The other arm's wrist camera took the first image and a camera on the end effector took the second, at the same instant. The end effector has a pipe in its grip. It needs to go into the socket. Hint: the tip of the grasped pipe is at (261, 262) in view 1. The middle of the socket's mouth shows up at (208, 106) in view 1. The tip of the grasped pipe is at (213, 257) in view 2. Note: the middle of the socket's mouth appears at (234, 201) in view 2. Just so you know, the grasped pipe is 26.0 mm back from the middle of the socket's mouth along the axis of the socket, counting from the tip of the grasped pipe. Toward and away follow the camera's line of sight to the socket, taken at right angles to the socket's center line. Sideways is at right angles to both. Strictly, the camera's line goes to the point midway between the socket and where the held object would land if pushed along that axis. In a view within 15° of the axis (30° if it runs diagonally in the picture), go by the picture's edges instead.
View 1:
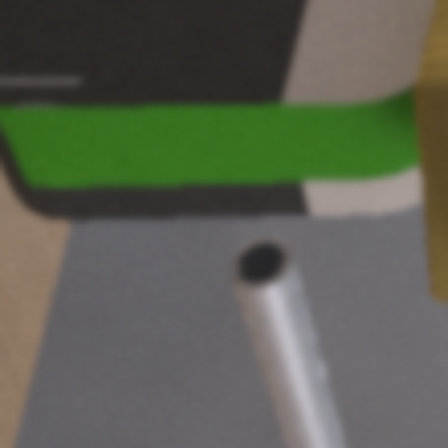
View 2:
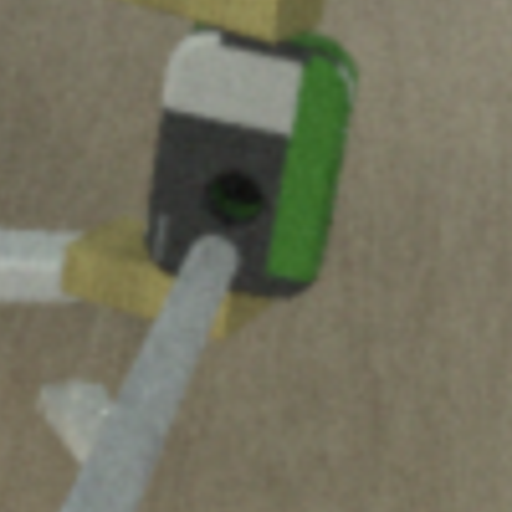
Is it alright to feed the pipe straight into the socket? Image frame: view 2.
Yes. It's lined up and straight, so slide it straight in.

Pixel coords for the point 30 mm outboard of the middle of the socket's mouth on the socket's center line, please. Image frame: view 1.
(266, 289)

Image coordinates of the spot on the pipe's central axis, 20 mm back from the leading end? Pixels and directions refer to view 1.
(291, 362)

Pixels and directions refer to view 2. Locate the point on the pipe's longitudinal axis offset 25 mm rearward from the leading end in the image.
(183, 324)

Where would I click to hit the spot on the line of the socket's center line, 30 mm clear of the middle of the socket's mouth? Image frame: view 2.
(204, 266)

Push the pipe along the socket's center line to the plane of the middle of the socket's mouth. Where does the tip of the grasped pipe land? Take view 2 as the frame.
(238, 202)

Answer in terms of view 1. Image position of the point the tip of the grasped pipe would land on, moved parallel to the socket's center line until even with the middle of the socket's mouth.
(210, 101)

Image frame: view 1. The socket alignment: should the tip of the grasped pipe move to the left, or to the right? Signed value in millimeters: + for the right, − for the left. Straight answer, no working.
-0.3
